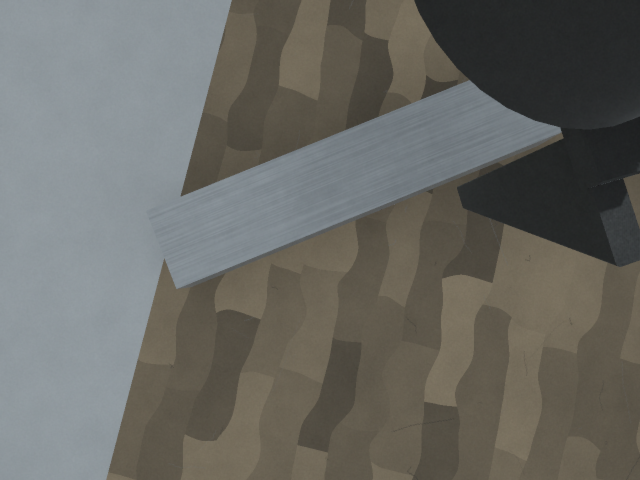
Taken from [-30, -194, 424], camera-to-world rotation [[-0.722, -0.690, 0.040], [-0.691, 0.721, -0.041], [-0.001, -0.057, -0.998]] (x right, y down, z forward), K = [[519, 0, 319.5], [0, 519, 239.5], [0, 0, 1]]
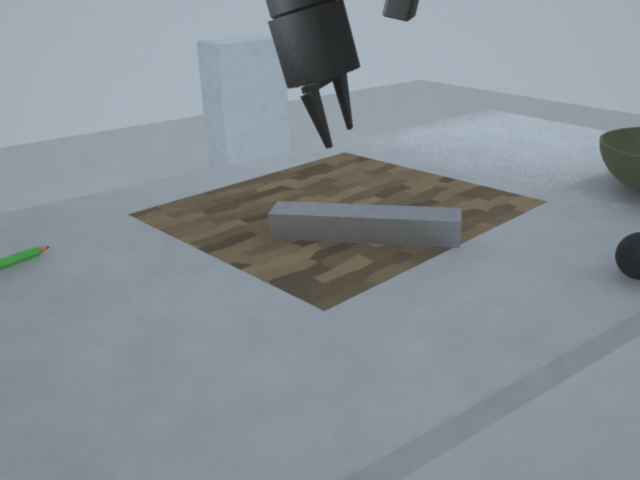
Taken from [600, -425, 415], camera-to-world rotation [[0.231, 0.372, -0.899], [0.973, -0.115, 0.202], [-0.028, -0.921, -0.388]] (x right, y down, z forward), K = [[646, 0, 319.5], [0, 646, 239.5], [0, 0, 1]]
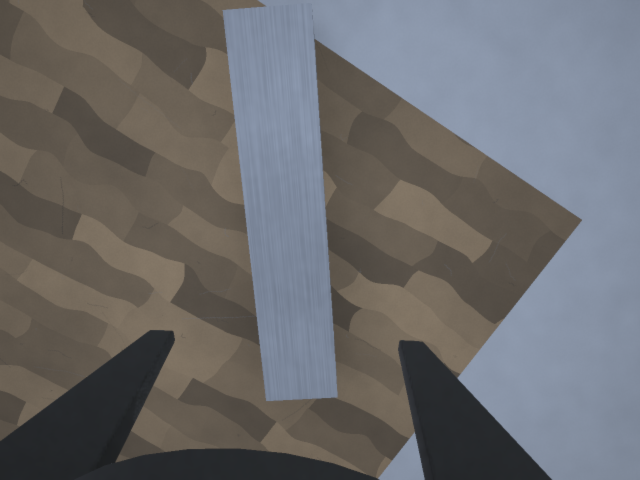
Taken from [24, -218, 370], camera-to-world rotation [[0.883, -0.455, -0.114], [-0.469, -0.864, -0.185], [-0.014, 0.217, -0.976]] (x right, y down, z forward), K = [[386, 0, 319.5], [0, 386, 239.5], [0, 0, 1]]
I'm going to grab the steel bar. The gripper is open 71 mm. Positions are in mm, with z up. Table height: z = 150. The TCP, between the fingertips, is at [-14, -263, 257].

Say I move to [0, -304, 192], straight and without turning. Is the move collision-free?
Yes.
